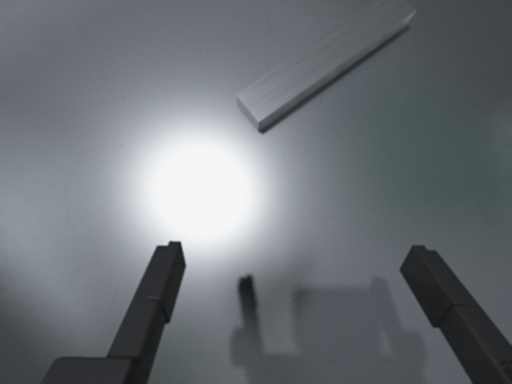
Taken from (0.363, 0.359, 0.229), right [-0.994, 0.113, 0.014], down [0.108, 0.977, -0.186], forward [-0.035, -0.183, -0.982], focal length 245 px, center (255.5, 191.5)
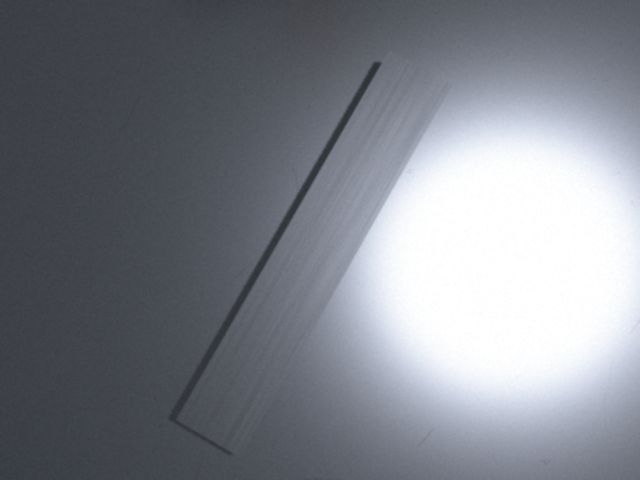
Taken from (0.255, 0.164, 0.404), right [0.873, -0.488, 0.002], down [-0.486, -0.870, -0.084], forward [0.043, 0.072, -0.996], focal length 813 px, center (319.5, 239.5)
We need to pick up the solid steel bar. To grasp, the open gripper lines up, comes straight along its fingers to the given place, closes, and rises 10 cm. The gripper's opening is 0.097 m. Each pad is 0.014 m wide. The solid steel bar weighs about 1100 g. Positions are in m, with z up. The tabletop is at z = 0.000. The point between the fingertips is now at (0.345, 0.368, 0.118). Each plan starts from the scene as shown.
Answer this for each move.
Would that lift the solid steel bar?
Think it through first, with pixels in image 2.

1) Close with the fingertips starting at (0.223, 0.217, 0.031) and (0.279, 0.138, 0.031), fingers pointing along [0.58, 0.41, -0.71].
Open fingertips: (199, 241) and (390, 332)
Their height above the table: 0.031 m
Way in: clear.
Between the pads: nothing. They close 0.008 m short of it.
Answer: No.

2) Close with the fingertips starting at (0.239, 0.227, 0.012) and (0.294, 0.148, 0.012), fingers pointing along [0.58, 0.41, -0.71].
Open fingertips: (224, 210) and (405, 297)
Their height above the table: 0.012 m
Way in: clear.
The fingers overlap it by 0.020 m from their tips.
Width at the pads: 0.035 m
Once gripped, the pads press on it about 5° from head-on.
Weight: about 1100 g
Center of mass: (316, 250)
The pads can hold that.
Answer: Yes.

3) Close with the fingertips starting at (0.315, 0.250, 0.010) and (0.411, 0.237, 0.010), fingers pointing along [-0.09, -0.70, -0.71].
Open fingertips: (338, 96) and (519, 26)
Their height above the table: 0.010 m
Way in: clear.
The fingers overlap it by 0.014 m from their tips.
They only catch its edge, so the first finger pushes it aside.
Answer: No.
